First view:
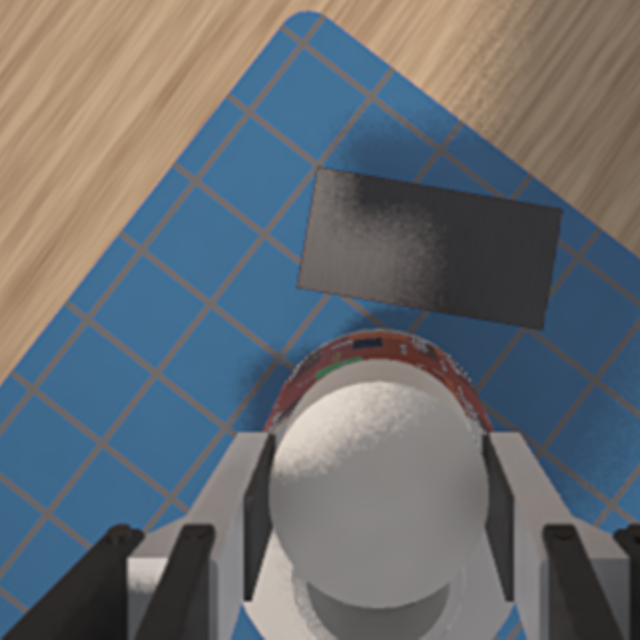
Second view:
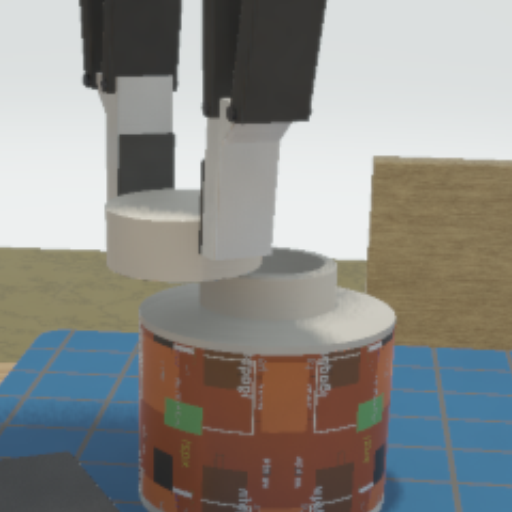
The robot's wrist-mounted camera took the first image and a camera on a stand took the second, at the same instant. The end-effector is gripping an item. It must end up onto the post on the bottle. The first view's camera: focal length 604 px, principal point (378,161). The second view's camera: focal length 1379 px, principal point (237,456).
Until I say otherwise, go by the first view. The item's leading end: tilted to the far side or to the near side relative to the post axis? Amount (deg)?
Far side, 2 degrees

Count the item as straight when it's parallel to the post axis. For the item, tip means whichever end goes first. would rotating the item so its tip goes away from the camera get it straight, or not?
no

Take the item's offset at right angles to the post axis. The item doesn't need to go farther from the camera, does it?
Yes, it does.

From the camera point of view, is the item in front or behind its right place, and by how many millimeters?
In front, 37.2 mm
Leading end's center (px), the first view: (378,457)
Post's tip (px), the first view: (378,578)
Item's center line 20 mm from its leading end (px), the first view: (378,491)
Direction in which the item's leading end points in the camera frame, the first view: [0.00, 0.05, 1.00]
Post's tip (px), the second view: (268,261)
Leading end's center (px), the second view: (184,262)
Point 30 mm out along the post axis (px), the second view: (271,181)
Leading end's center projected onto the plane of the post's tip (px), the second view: (184,271)
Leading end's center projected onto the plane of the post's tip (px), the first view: (378,452)
